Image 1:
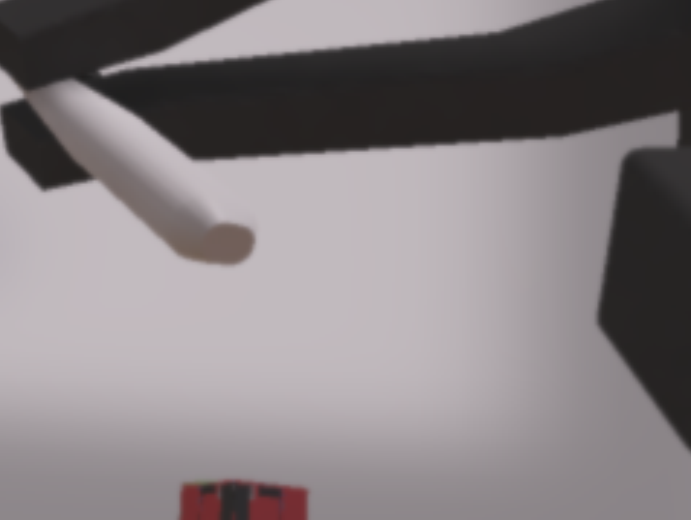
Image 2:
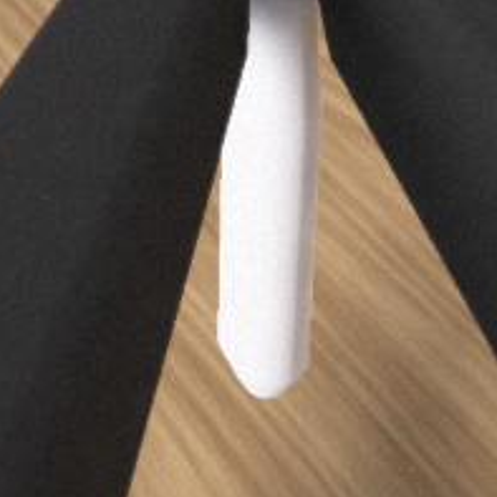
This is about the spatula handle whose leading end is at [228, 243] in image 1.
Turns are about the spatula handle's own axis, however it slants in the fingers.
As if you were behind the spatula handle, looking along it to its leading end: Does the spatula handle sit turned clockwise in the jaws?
no
